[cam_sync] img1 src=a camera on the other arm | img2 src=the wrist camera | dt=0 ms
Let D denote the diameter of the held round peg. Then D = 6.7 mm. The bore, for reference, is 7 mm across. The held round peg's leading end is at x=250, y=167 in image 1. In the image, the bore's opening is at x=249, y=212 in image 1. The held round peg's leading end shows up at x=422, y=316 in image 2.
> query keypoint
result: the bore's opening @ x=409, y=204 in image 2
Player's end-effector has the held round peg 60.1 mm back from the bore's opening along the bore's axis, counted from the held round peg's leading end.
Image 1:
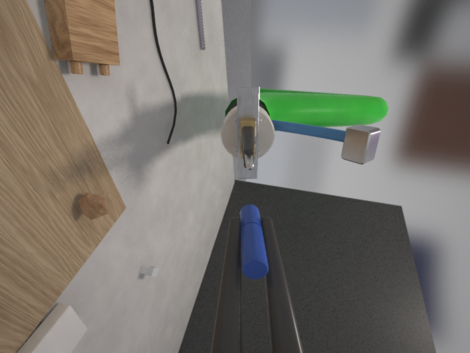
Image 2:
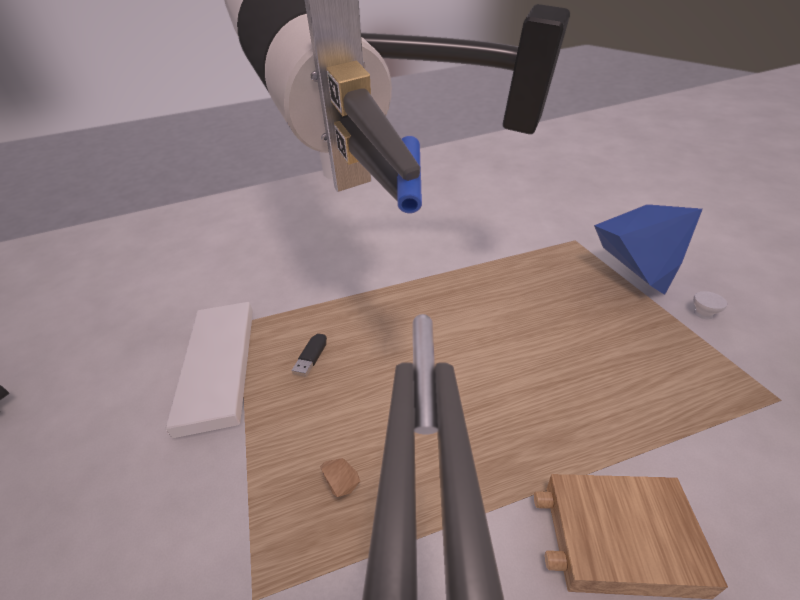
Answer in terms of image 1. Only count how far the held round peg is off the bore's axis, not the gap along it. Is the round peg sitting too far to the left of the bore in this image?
No
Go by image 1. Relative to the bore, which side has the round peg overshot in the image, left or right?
Right
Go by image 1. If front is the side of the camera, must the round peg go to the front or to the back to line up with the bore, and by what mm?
To the back, 3.2 mm.
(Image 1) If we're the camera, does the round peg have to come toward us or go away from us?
away from us
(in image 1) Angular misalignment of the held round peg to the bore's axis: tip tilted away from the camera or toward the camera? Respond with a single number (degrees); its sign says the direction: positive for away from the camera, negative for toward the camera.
0.2
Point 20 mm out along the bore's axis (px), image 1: x=247, y=195
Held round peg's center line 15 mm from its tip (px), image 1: x=249, y=160
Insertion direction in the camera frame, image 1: [0.00, 0.39, -0.92]
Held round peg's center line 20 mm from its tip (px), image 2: x=424, y=370
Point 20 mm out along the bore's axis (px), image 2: x=409, y=238
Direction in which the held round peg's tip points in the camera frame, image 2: [0.00, -0.81, 0.59]
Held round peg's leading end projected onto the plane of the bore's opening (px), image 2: x=418, y=197
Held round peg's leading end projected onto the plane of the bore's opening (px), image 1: x=256, y=206
